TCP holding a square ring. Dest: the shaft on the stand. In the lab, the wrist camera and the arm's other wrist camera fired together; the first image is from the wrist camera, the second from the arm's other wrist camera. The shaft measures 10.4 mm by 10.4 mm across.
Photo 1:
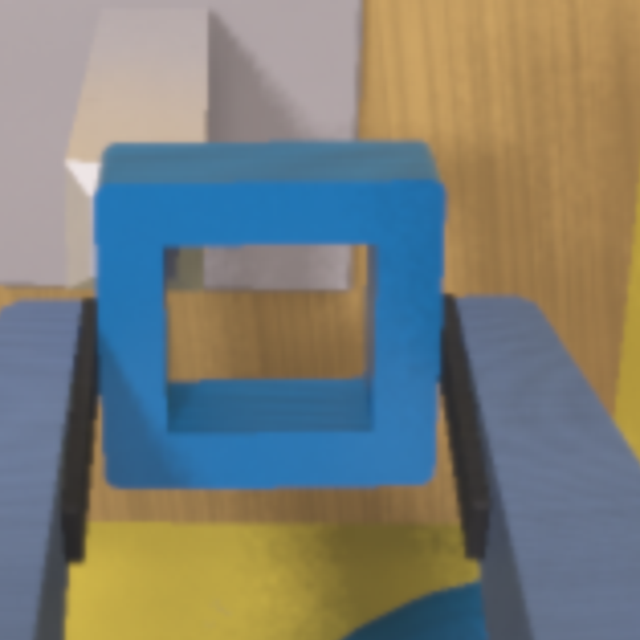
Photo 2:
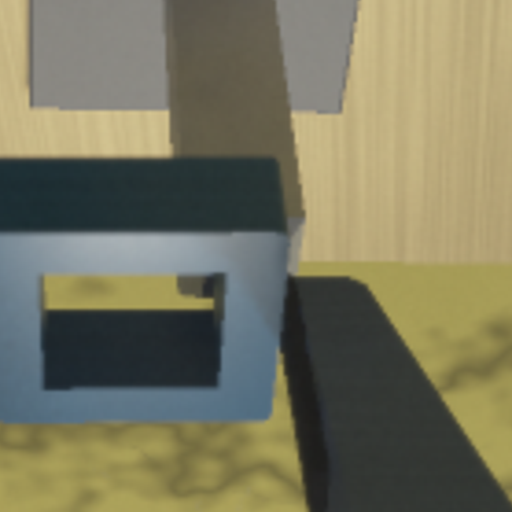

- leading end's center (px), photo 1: (266, 291)
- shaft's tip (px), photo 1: (134, 238)
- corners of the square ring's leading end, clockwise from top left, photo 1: (100, 141), (432, 138), (422, 429), (110, 433)
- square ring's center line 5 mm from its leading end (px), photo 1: (268, 320)
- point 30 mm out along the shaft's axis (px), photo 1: (112, 434)
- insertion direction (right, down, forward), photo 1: [0.00, -0.24, 0.97]
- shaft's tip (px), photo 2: (242, 274)
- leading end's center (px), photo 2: (130, 253)
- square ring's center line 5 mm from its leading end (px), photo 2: (131, 300)
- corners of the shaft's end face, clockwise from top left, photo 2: (206, 248), (283, 249), (276, 299), (202, 298)
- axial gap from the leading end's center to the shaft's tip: 1 mm
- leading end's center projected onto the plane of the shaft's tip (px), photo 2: (129, 244)
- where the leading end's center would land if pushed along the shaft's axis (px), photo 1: (266, 285)

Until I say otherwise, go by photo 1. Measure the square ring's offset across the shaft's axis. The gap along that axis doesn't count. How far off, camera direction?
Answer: 4 mm too far from the camera.

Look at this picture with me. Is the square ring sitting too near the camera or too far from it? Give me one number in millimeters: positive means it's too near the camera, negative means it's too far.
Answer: -4 mm

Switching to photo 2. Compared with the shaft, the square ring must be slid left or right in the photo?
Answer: Right
